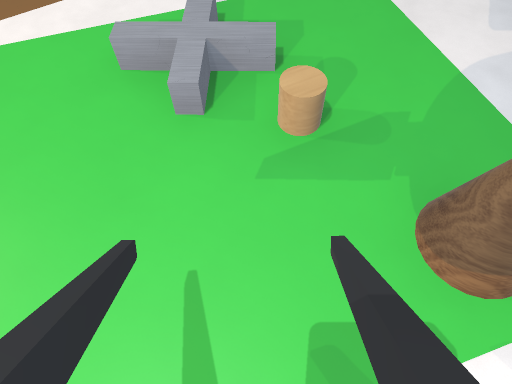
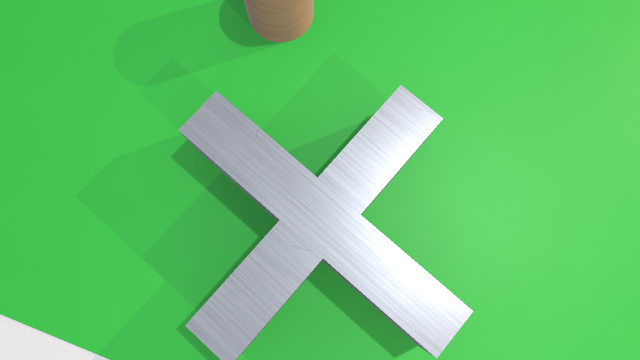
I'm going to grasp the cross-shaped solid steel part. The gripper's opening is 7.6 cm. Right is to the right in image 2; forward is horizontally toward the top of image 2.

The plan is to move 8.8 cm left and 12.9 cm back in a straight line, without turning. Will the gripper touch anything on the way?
No.
